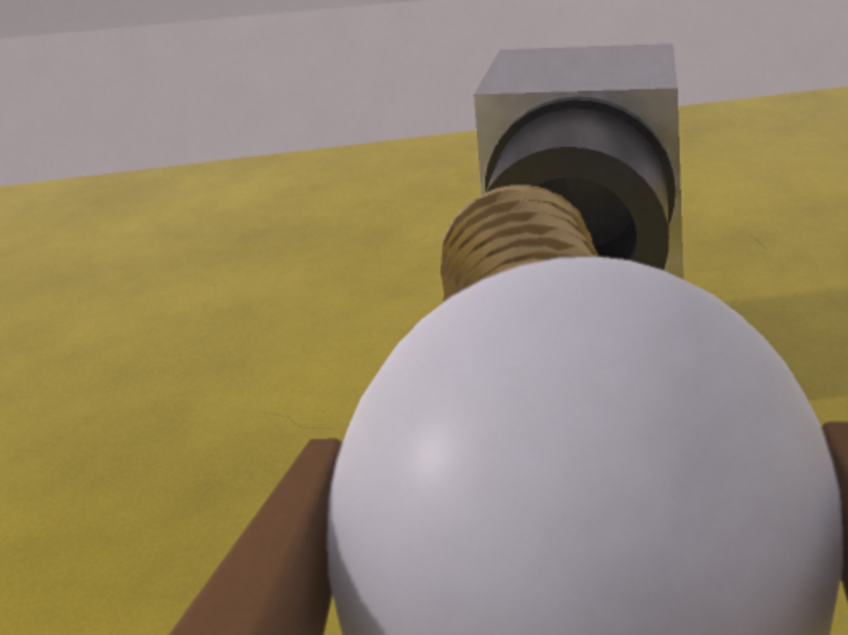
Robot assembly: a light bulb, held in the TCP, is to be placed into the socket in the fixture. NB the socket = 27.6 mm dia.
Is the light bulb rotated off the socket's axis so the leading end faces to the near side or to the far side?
near side
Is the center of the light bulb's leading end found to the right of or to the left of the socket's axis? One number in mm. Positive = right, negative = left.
-10.1
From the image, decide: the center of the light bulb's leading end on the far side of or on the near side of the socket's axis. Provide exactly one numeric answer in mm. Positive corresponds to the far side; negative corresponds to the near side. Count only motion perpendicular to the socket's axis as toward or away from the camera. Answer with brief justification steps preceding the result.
Leading end at [514, 249], socket at [571, 239]
Gap along the axis ≈ 38.1 mm
Pushed straight in, it lands at [536, 171]
Its miss has a component of 59.0 px to the near side
Scale that way ≈ 4.5 px/mm
Offset = 59.0 / 4.5 = 13.1 mm
Answer: -13.1
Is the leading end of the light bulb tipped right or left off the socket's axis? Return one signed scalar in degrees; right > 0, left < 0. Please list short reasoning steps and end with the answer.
Leading end at [514, 249]
50 mm back along its center line: [568, 453]
If it were straight, that would be at [464, 418]
The difference has a component of 109.7 px right
At about 8.0 px/mm, that's 109.7 / 8.0 = 13.7 mm
Its back end leans asin(13.7 / 50) = 16° that way, so its leading end points left
Answer: -16
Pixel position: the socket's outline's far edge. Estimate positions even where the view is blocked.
[557, 298]
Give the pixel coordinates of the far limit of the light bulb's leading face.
[500, 308]
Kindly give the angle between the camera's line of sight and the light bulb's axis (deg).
32°
